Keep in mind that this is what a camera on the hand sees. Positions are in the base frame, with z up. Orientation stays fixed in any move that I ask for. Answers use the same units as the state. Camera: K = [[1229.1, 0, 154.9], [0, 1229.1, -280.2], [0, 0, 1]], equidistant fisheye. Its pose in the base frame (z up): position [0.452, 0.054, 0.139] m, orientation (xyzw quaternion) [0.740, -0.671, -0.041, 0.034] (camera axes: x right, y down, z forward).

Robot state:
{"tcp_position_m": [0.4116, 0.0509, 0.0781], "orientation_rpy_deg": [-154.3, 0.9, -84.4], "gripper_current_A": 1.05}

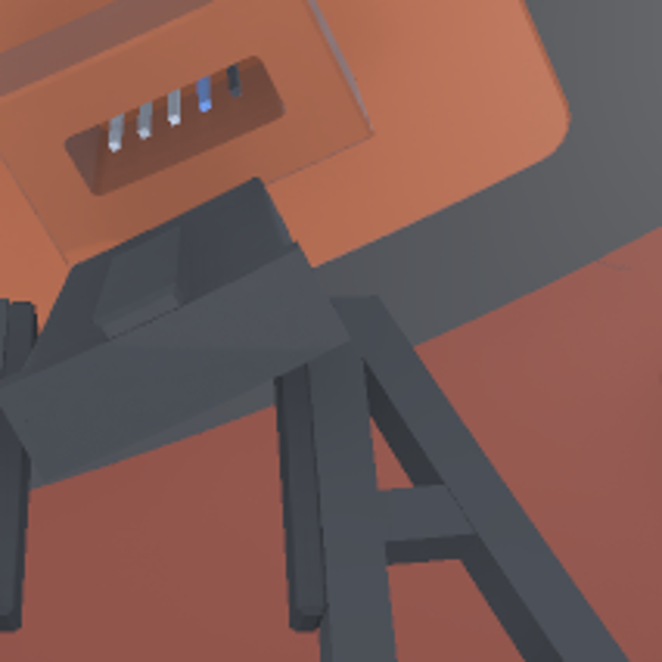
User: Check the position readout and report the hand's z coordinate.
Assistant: 0.0781

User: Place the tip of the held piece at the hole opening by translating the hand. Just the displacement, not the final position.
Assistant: [0.0082, 0.0012, -0.0039]
